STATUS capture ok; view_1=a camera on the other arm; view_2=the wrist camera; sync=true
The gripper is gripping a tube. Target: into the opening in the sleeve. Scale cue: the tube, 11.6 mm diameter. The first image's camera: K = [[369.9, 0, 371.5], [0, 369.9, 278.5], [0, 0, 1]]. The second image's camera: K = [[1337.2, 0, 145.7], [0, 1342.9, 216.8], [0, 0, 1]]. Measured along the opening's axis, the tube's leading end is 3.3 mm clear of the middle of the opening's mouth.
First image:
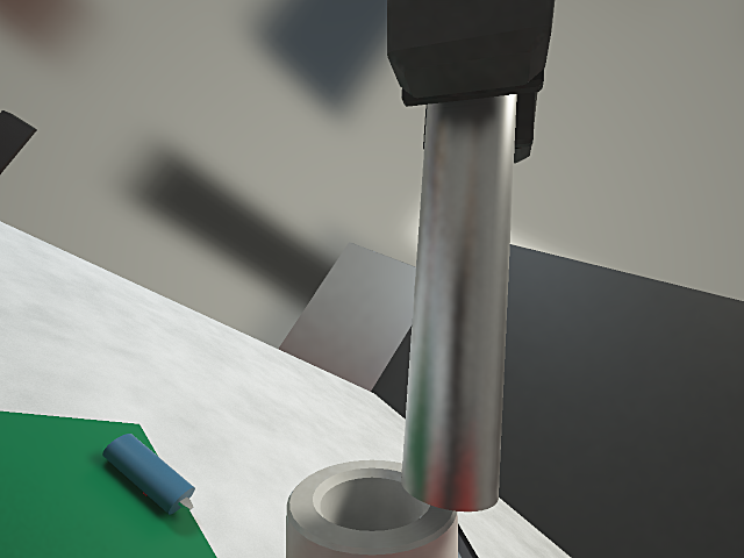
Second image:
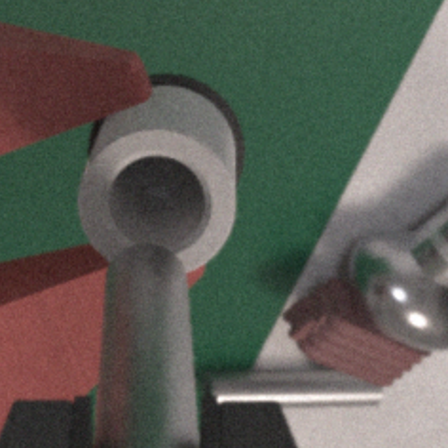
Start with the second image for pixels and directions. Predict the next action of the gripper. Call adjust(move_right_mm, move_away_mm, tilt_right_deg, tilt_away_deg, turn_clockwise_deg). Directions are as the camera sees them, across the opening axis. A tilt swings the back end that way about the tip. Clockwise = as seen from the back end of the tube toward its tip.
adjust(-0.5, -10.4, -4, -3, 0)
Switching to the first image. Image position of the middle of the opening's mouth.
(371, 494)
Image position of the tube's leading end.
(448, 486)
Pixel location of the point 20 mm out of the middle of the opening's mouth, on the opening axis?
(371, 343)
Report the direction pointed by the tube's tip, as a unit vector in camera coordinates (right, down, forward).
[-0.08, 0.99, -0.10]
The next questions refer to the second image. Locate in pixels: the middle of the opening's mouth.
(156, 204)
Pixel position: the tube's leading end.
(146, 281)
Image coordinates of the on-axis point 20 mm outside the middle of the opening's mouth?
(147, 250)
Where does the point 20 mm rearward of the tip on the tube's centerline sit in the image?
(146, 345)
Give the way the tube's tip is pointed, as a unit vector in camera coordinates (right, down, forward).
[0.00, -0.36, 0.93]
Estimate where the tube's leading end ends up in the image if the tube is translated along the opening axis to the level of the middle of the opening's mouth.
(147, 273)
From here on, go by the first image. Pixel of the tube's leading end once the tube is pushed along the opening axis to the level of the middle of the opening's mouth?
(448, 514)
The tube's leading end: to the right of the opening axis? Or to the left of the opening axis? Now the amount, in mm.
9.7 mm right
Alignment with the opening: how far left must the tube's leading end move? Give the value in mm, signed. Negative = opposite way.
+9.7
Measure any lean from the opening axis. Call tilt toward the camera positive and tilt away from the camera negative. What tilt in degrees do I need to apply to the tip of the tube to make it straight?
-3°
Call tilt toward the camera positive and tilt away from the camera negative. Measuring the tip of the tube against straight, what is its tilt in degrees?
+3°
